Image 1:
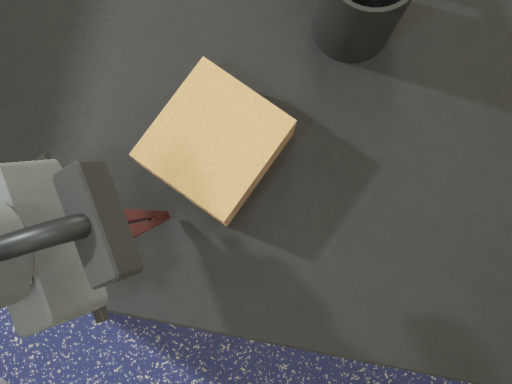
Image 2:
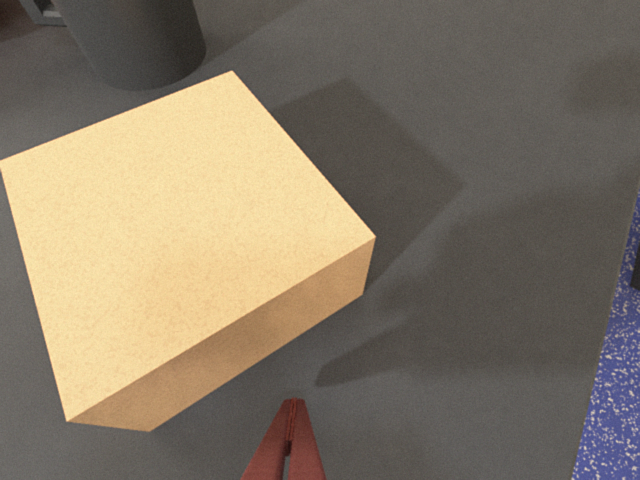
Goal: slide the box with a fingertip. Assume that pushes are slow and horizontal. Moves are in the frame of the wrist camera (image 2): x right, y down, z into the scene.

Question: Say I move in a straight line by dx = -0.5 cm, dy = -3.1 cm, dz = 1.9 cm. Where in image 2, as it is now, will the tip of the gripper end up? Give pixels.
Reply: (284, 300)

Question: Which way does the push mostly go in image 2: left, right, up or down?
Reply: up

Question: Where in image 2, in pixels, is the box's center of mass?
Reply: (194, 233)

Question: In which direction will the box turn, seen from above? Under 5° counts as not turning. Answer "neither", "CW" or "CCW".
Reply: CCW

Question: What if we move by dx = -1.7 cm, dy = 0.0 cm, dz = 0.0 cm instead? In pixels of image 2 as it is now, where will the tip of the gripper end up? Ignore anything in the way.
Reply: (243, 404)
